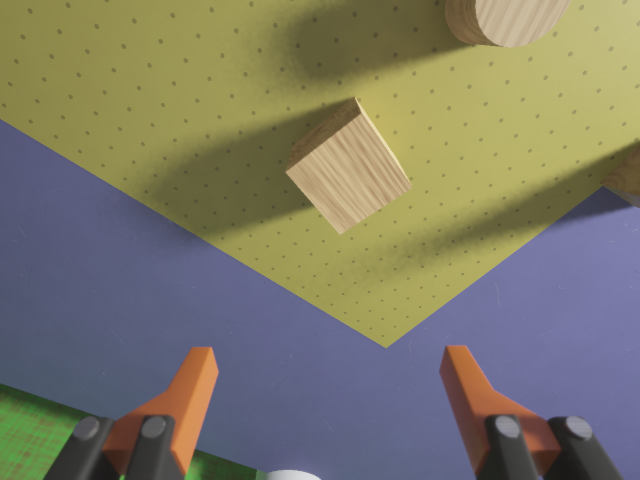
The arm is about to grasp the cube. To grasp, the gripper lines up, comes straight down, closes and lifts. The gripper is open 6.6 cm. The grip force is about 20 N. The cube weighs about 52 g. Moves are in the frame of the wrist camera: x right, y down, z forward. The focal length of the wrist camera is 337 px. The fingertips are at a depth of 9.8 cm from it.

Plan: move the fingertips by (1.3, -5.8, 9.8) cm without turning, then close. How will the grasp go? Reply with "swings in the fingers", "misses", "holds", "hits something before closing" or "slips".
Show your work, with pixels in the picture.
Open fingertips: (288, 200) and (402, 199)
Their height above the table: 2.0 cm
Way in: clear.
The fingers overlap it by 2.5 cm from their tips.
They meet a corner or a slope.
That's too steep for friction to hold.
Answer: slips
